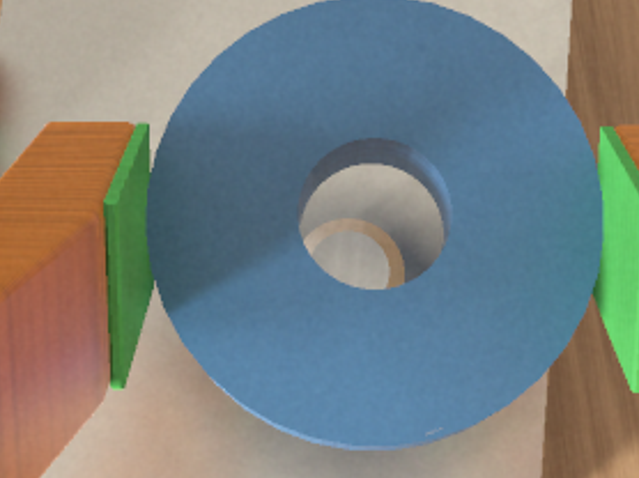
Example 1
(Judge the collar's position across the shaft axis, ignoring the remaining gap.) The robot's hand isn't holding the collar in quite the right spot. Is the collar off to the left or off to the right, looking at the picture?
It's off to the right.
